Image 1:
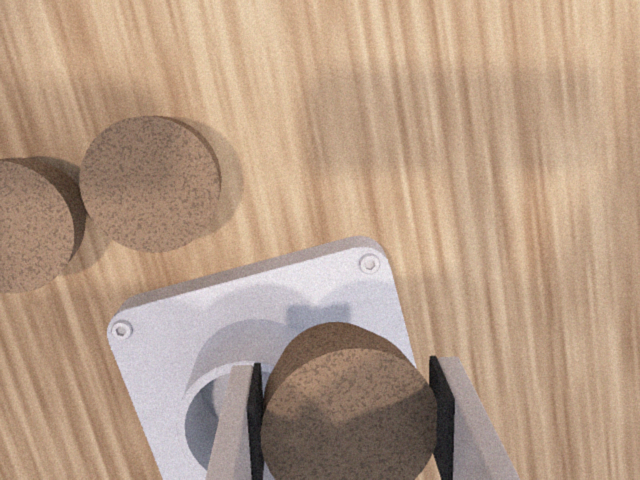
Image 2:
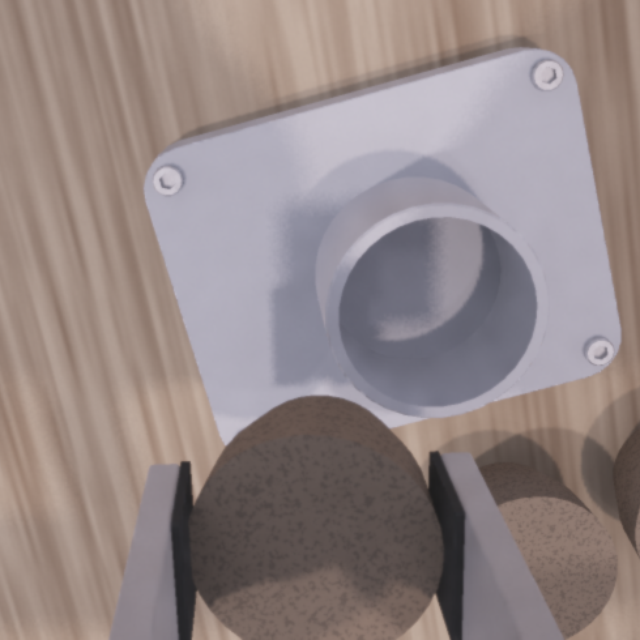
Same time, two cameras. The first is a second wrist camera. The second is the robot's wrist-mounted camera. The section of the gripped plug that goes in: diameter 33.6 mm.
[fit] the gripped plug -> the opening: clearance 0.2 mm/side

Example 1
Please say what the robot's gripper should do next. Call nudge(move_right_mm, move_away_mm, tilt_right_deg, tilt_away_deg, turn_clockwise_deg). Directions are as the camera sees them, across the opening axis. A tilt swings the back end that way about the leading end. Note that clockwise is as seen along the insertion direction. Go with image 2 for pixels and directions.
nudge(26.9, -14.0, 6, 2, 0)
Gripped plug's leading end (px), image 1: (332,374)
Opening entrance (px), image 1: (250,429)
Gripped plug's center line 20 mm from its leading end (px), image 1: (347,420)
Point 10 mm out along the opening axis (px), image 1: (247,451)
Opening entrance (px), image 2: (438,314)
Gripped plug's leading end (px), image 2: (320,469)
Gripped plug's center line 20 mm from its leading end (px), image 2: (314,535)
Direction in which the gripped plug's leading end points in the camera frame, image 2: [0.09, -0.28, 0.96]
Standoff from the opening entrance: 13.2 mm
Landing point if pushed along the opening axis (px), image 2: (315,435)
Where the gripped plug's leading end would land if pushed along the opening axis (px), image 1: (330,350)
